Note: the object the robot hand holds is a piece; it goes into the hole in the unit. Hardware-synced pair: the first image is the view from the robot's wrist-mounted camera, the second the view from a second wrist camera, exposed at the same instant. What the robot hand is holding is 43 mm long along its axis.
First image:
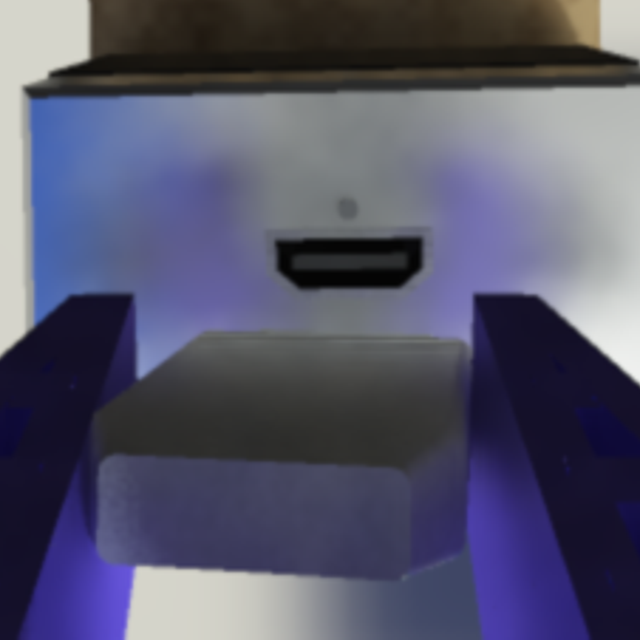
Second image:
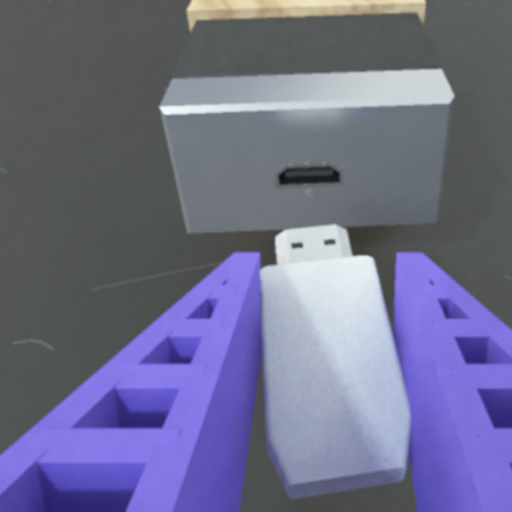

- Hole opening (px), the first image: (349, 263)
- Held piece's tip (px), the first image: (345, 359)
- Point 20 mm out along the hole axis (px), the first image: (349, 314)
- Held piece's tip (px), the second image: (311, 233)
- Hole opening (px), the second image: (309, 175)
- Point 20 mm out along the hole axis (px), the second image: (309, 236)
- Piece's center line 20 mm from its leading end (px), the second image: (324, 326)
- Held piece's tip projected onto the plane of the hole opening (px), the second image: (310, 165)
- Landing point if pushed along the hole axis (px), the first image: (346, 294)
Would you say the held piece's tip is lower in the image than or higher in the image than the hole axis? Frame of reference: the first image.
Lower
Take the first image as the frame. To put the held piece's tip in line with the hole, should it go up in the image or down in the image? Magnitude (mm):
3.0 mm up
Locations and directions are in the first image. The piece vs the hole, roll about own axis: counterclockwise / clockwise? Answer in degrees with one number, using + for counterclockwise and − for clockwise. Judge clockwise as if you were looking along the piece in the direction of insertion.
-1.3
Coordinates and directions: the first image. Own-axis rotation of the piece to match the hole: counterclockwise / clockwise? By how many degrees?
1.3° counterclockwise
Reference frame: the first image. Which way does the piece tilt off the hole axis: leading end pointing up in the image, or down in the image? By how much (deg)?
5.7° down
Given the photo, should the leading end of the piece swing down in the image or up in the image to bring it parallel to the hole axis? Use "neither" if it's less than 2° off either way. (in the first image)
Up
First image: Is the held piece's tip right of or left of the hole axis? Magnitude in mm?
0.3 mm left
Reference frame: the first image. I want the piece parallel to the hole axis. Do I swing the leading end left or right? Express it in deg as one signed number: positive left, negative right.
6.0
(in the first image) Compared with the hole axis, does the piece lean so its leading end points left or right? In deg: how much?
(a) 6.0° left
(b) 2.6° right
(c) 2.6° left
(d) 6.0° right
d
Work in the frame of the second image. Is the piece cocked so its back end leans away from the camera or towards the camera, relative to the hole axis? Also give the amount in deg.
5.7° away
